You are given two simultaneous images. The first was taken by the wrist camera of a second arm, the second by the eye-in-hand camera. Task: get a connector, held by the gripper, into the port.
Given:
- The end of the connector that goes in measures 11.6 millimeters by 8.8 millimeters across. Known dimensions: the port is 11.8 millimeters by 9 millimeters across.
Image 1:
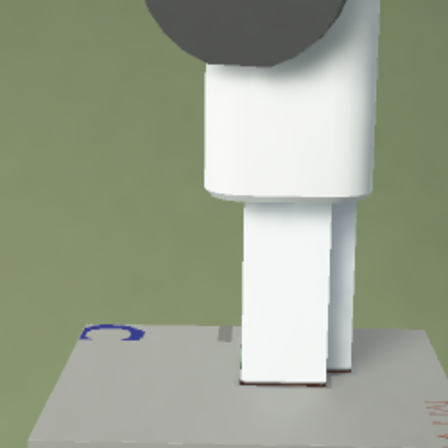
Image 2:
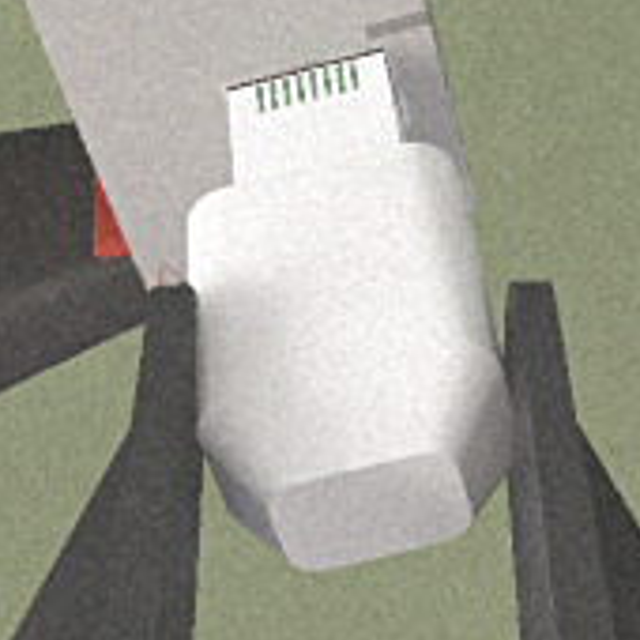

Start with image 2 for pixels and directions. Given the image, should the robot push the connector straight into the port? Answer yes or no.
Yes. It's lined up and straight, so guide it straight in.
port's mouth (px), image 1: (281, 361)
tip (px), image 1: (282, 359)
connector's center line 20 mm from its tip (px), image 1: (287, 120)
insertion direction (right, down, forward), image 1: [-0.01, 0.98, 0.20]
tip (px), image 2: (316, 106)
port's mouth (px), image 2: (316, 104)
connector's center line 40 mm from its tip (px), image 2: (369, 499)
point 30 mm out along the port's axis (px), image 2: (352, 378)
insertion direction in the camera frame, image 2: [-0.11, -0.63, 0.77]
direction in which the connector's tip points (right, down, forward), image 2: [-0.11, -0.64, 0.76]
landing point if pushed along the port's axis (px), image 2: (316, 104)
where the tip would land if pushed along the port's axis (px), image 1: (281, 361)
